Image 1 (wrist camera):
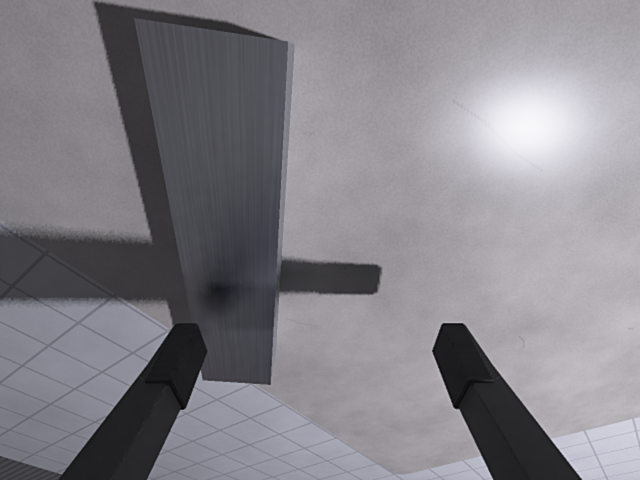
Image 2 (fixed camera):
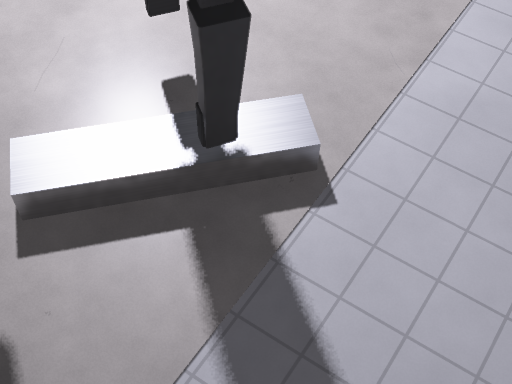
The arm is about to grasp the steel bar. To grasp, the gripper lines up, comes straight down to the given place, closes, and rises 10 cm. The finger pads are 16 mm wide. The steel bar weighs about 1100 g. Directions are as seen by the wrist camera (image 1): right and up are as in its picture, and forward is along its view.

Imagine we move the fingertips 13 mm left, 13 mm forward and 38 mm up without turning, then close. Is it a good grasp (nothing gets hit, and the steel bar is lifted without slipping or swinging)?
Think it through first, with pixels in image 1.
Open fingertips: (186, 246) and (395, 246)
Their height above the table: 3 mm
Way in: clear.
The fingers overlap it by 20 mm from their tips.
Width at the pads: 37 mm
Once gripped, the pads press on it head-on.
Weight: about 1100 g
Center of mass: (236, 257), 1 mm horizontally from the middle of where it's gripped
The pads can hold that.
Answer: Yes
